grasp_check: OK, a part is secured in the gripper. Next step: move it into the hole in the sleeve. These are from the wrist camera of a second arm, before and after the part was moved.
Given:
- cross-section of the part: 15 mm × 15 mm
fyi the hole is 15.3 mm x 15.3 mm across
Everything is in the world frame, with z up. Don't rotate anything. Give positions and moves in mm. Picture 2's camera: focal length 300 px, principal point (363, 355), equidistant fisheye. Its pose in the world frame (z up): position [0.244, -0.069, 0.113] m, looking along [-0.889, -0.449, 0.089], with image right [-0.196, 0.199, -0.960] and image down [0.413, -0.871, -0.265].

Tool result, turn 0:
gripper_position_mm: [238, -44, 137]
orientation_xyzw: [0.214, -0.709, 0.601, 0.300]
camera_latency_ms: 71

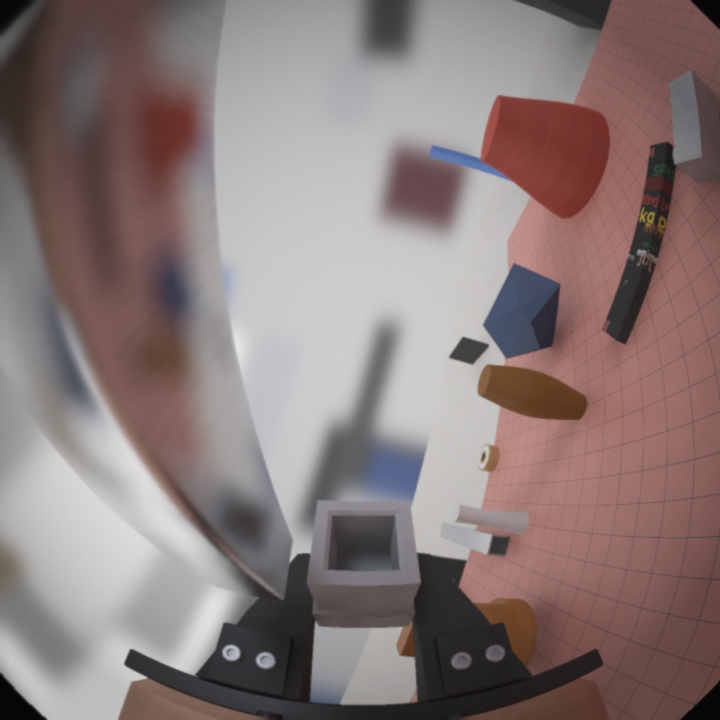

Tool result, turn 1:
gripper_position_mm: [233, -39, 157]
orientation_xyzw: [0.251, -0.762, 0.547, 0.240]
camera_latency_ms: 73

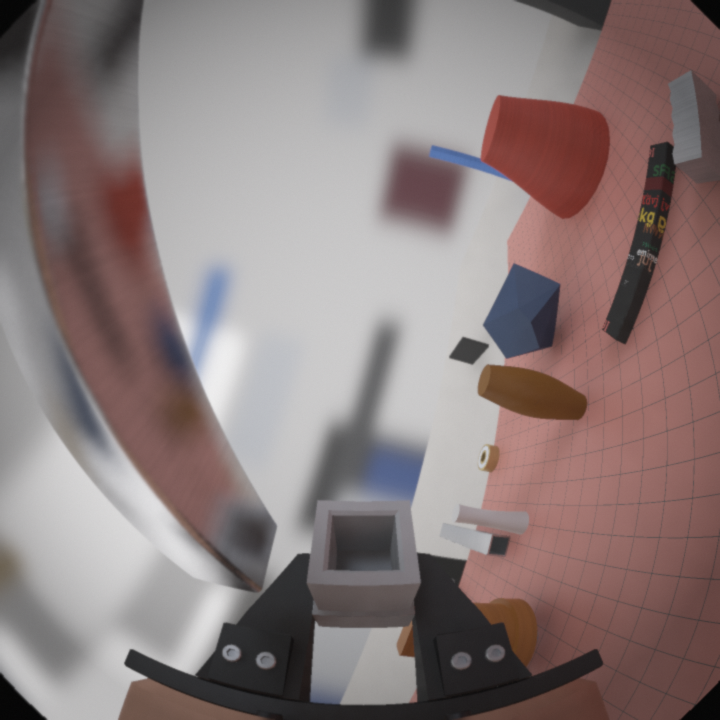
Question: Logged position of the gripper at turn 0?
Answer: [238, -44, 137]

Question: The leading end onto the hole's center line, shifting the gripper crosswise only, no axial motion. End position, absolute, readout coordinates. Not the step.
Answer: [217, -35, 136]
